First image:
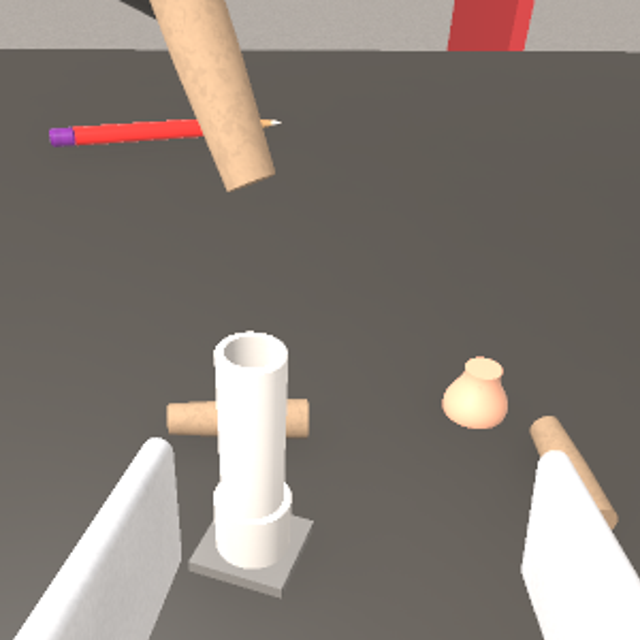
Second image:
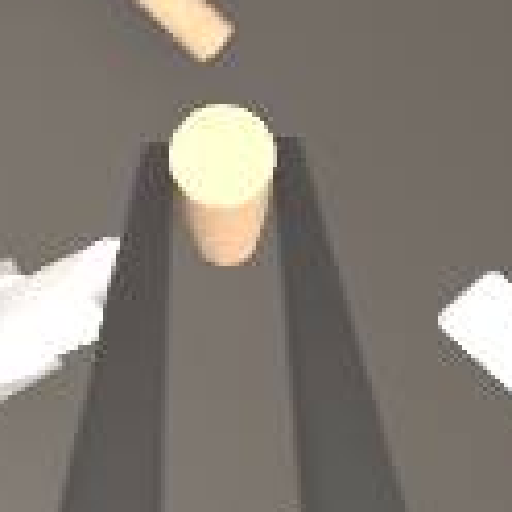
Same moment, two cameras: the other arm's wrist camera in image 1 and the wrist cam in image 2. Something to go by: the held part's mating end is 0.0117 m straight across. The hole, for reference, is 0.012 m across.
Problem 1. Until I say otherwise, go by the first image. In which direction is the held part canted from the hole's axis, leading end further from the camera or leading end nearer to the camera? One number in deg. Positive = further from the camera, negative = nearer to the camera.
-26
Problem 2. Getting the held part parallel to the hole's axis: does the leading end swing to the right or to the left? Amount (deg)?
left, 21°
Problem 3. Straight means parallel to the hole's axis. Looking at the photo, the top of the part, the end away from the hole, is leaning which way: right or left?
left
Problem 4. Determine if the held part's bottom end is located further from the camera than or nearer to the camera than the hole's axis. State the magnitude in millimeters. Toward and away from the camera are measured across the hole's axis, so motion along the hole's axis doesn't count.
further, 0.7 mm
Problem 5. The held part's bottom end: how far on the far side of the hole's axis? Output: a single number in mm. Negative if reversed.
0.7
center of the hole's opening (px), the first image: (251, 351)
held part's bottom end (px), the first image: (251, 183)
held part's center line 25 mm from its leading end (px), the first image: (199, 33)
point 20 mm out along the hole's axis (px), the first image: (250, 265)
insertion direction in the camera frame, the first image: [-0.06, 0.70, 0.72]
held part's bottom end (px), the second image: (226, 234)
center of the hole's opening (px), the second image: (118, 283)
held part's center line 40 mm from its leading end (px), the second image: (222, 162)
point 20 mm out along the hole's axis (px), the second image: (175, 260)
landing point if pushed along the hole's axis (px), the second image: (116, 279)
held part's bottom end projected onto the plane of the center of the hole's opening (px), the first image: (252, 349)
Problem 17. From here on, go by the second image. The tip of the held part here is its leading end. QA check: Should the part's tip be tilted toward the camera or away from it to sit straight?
The tip should be tilted 31° toward the camera.
